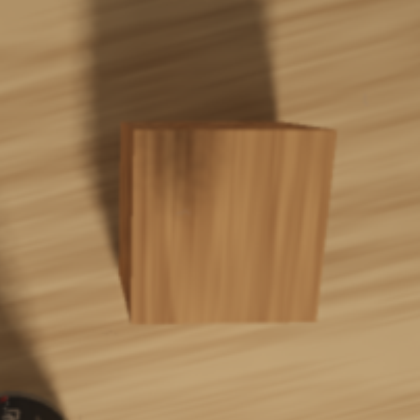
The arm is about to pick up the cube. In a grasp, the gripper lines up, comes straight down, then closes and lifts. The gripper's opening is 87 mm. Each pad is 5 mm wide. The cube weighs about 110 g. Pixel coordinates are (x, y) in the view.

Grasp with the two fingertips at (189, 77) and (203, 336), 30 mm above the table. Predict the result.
It's held firmly, and lifts cleanly.
